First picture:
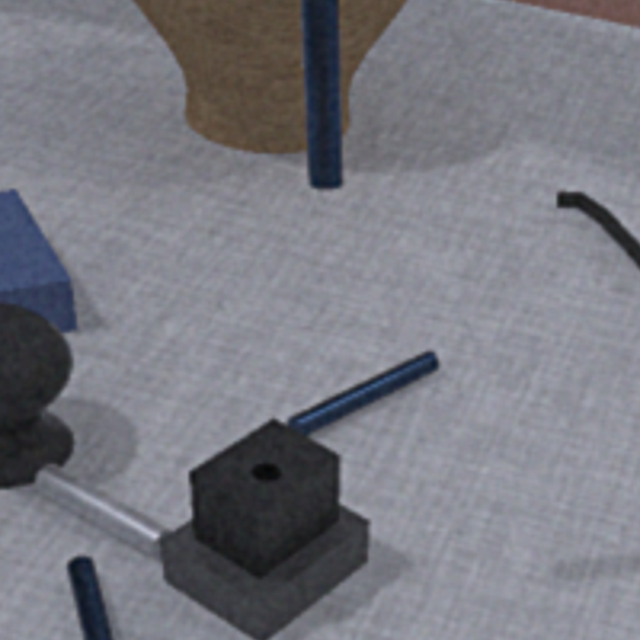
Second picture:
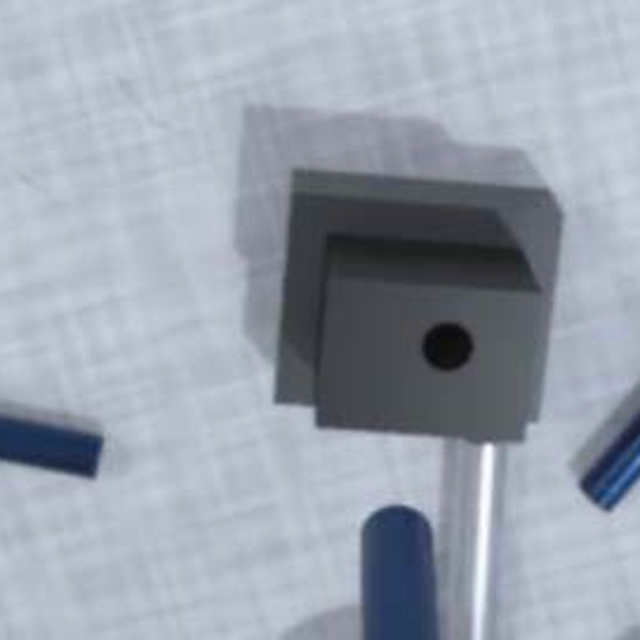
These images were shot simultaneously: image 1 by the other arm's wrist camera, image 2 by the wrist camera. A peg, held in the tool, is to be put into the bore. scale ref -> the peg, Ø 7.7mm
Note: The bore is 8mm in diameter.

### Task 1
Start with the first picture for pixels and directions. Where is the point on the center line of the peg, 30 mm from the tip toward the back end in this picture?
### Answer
(321, 35)
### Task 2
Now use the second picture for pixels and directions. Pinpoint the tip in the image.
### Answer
(396, 537)
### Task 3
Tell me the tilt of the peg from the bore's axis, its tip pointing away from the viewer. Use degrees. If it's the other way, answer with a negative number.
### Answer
-5
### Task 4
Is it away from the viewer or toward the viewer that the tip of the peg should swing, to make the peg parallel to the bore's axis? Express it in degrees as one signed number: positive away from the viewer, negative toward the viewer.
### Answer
+5
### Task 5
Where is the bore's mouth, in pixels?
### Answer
(447, 346)
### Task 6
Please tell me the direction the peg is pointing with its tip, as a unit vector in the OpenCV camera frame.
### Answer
[0.00, -0.28, 0.96]
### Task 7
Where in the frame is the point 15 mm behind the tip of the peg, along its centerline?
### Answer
(400, 625)
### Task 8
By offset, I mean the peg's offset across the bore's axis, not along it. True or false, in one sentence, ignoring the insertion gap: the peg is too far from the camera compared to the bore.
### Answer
False, it is not too far from the camera.
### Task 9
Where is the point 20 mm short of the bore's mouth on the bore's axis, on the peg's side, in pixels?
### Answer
(459, 398)
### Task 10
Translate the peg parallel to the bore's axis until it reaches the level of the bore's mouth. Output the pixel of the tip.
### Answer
(368, 295)
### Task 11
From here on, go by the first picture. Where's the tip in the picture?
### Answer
(326, 183)
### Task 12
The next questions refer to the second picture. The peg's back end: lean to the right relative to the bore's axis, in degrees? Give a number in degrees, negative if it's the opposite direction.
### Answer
-3
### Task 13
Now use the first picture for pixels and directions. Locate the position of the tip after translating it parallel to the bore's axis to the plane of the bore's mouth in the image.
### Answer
(319, 462)
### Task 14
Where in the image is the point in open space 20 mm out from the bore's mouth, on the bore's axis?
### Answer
(265, 408)
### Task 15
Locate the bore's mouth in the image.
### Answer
(266, 472)
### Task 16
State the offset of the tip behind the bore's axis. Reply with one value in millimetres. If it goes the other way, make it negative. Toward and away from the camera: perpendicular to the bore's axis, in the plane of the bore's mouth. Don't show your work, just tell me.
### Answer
+4.8
